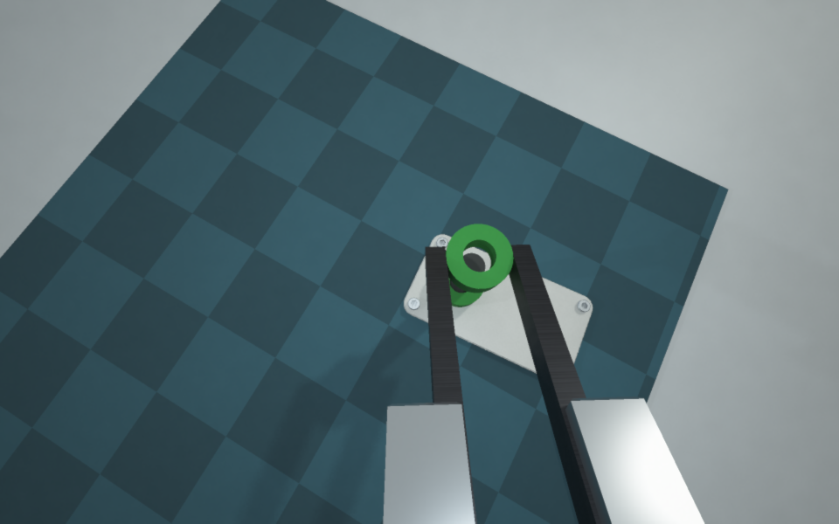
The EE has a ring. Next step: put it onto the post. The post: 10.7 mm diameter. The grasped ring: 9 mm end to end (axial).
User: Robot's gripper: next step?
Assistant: It's lined up and straight, so slide it straight on.
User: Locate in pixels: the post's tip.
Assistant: (471, 266)
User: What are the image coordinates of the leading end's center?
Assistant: (475, 262)
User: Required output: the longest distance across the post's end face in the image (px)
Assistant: 27 px
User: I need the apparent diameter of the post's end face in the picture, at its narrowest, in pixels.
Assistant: 26 px
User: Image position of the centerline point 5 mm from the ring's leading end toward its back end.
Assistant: (477, 258)
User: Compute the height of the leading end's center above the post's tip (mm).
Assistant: 7 mm
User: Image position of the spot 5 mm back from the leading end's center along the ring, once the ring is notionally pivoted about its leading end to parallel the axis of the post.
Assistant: (477, 258)
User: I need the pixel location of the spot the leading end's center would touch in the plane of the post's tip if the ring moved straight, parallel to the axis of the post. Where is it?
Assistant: (472, 266)
